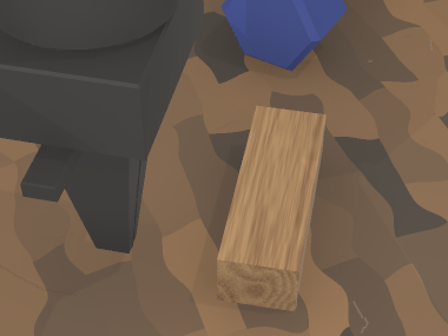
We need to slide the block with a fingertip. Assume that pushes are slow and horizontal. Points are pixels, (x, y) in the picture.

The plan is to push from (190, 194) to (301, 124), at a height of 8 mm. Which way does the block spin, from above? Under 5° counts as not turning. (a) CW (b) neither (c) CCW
a
